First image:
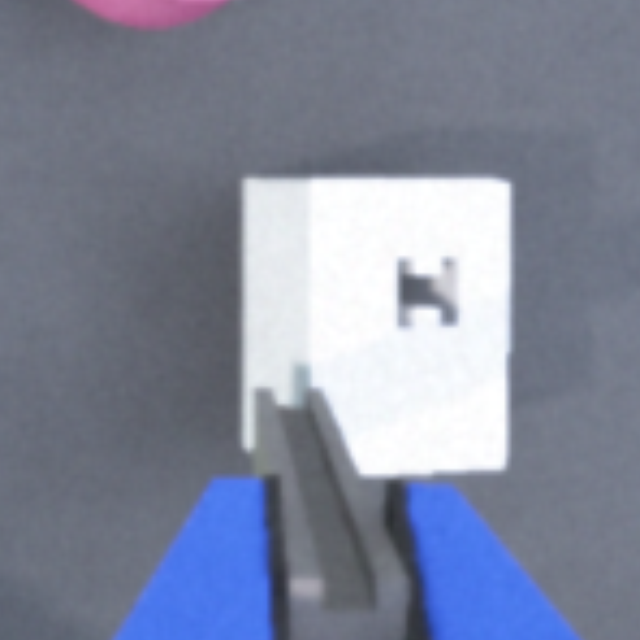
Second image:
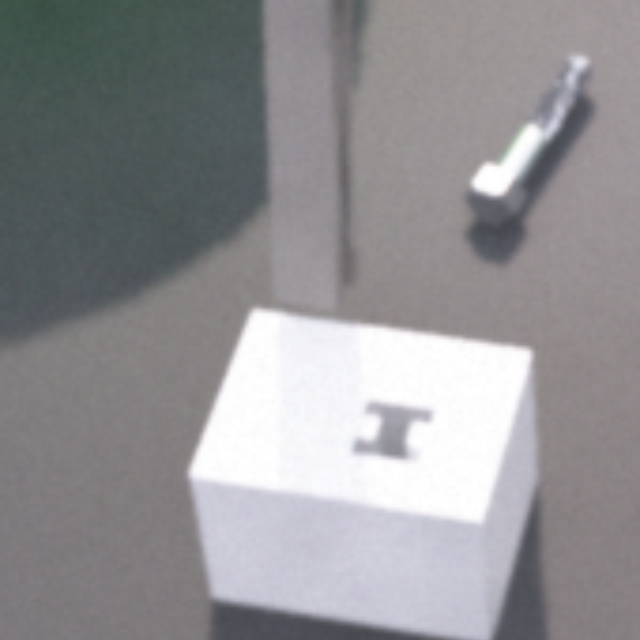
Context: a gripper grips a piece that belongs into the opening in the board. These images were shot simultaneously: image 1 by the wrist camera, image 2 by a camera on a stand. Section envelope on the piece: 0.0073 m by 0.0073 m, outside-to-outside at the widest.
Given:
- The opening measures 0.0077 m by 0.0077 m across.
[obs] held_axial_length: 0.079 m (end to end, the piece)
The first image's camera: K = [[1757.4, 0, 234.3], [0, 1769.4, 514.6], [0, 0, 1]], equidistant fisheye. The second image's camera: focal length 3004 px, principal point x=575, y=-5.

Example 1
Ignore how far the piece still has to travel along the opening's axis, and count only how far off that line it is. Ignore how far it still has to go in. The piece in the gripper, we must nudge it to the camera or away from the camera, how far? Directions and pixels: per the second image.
To the camera, 20.2 mm.
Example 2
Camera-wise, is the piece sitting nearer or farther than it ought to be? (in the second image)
farther
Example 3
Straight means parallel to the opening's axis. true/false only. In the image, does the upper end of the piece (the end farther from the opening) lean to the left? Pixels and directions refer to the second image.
false
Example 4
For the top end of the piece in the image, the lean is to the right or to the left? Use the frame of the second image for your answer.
right
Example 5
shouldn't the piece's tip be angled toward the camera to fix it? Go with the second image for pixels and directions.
no
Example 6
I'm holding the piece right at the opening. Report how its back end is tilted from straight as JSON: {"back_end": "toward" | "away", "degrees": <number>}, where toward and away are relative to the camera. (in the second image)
{"back_end": "away", "degrees": 17}
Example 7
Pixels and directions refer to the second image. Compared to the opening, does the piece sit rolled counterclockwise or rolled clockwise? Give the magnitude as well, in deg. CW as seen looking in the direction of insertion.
Clockwise, 2°
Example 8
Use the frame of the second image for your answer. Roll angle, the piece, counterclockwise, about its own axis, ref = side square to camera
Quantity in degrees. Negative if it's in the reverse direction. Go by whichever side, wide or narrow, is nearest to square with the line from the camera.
-19
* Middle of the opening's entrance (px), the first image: x=427, y=292
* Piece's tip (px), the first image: x=287, y=421
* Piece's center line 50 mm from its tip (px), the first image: x=317, y=530
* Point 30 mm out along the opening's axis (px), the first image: x=561, y=314
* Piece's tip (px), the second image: x=316, y=289
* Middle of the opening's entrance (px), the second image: x=393, y=430
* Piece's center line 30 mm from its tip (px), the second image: x=308, y=48
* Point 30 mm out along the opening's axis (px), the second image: x=373, y=240
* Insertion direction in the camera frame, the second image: [0.03, 0.73, 0.68]
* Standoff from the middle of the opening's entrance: 1.4 mm
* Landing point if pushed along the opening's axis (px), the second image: x=317, y=298
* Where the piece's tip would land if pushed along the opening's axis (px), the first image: x=283, y=420
